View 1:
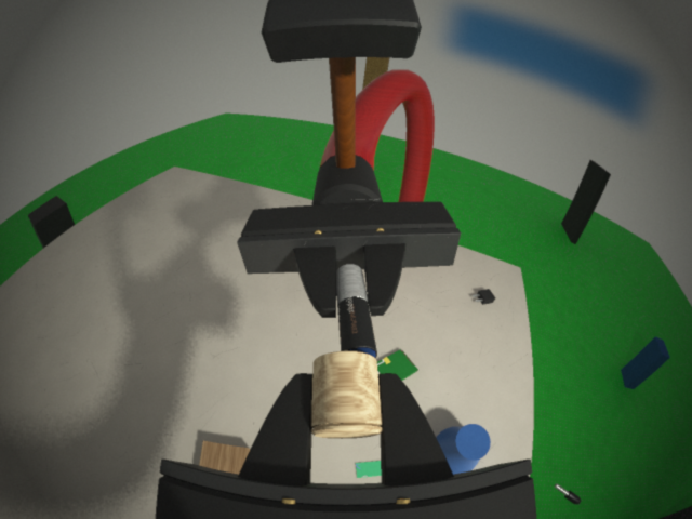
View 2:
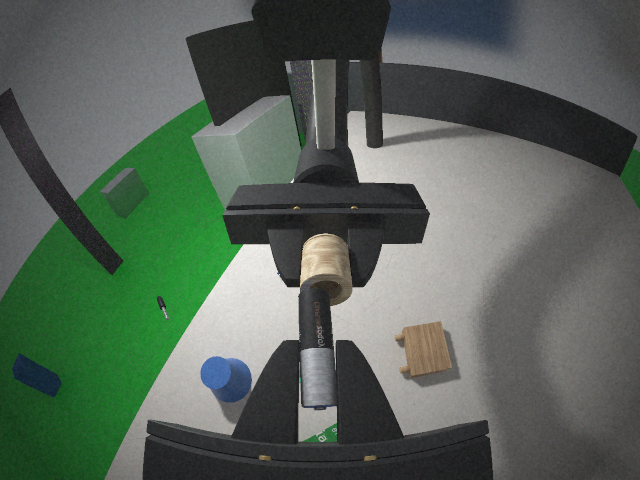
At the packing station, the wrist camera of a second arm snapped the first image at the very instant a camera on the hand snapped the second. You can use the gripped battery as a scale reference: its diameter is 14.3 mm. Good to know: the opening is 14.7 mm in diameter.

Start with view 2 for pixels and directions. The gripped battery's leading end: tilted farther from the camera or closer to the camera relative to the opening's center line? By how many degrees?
closer, 9.9°
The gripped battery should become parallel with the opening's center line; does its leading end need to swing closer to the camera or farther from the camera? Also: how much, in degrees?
farther, 9.9°
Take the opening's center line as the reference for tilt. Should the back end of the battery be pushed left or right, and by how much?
Left, 3.0°
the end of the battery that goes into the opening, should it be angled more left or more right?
right
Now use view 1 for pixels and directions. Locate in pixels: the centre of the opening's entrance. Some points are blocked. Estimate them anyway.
[344, 363]
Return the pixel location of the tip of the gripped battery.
[359, 357]
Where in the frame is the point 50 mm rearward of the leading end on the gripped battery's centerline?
[349, 274]
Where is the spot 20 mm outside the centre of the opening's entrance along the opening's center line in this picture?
[343, 319]
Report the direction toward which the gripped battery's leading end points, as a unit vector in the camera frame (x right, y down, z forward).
[0.07, 0.61, -0.79]
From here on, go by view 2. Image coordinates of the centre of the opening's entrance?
[326, 291]
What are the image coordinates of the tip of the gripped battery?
[313, 295]
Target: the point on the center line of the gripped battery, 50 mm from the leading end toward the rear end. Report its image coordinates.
[320, 406]
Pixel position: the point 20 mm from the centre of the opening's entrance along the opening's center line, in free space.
[327, 329]
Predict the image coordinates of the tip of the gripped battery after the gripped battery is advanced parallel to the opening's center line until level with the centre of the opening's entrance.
[313, 291]
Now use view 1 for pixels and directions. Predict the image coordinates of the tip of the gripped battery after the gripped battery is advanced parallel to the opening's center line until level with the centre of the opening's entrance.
[359, 362]
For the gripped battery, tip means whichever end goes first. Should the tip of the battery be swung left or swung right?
It should be swung left.
